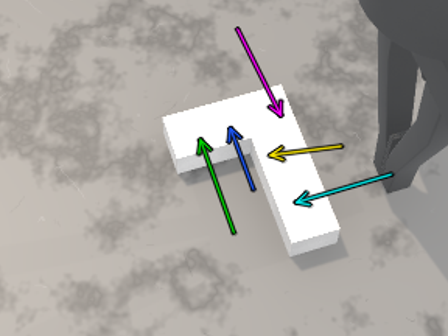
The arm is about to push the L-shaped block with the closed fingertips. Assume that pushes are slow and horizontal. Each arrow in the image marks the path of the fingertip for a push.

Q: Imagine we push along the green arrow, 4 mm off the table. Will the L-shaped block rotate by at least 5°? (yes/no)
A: yes
